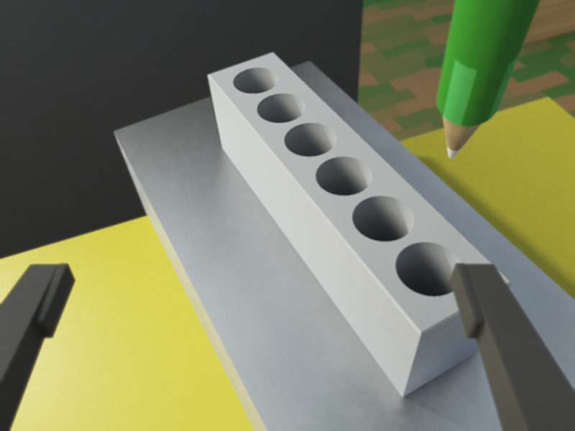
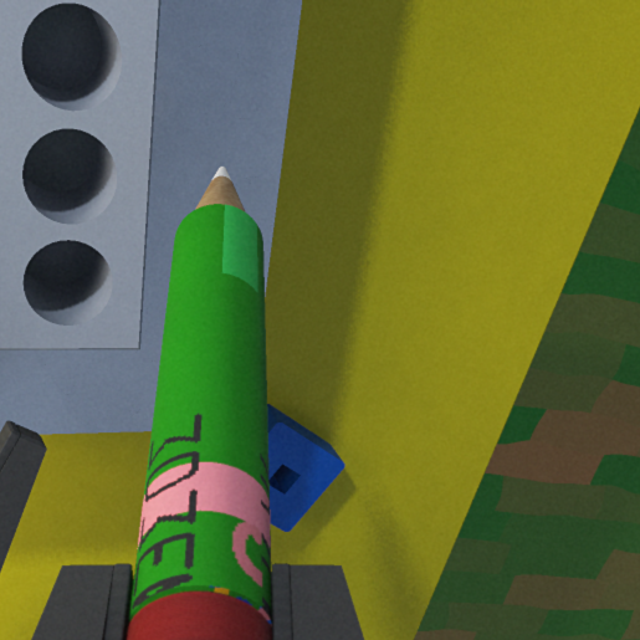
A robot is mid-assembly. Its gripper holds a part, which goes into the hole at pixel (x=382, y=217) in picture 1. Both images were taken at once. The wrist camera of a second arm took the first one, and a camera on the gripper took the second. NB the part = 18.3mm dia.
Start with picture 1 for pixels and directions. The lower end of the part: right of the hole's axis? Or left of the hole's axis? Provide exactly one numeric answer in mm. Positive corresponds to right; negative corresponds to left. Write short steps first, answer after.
Leading end at (451, 156), hole at (382, 217)
Gap along the axis ≈ 9.0 mm
Pushed straight in, it lands at (447, 173)
Its miss has a component of 54.6 px right
Scale that way ≈ 2.78 px/mm
Offset = 54.6 / 2.78 = 19.6 mm
So: +19.6

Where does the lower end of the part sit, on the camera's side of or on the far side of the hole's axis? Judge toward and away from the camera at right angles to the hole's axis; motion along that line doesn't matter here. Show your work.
Picture 1: leading end at (451, 156), hole at (382, 217)
Picture 2: leading end at (222, 170), hole at (70, 177)
Let g be the gap along the axis, d the offset away from picture 1's camera, and s the offset to the right in picture 1
s ≈ 19.7 mm
In picture 1 it looks 25.8 mm out along the axis: 0.66 g + 0.75 d - 0.06 s = 25.8
In picture 2 it looks 32.5 mm across the axis (right is positive): 0.96 d + 0.28 s = 32.5
Solving: g = 8.9 mm, d = 28.1 mm
So: Far side

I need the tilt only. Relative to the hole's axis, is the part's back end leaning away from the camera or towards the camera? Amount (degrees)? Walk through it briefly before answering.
If it were straight, the part would be seen about 49° from end-on
It's seen about 30° from end-on
Its back end leans 49 - 30 = 19° towards the camera, so its leading end points away from the camera
So: 19° towards

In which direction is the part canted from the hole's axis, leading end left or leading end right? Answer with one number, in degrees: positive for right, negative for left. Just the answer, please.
0
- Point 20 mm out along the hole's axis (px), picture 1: (387, 178)
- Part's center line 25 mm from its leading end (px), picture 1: (462, 118)
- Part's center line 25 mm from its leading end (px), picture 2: (220, 221)
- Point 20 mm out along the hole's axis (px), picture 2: (81, 199)
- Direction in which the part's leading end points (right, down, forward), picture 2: [0.00, -0.68, 0.73]
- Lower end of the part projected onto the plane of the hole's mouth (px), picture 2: (213, 161)

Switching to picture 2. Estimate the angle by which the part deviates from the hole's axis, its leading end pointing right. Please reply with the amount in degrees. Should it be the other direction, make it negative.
+16

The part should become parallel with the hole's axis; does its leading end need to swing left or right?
Left
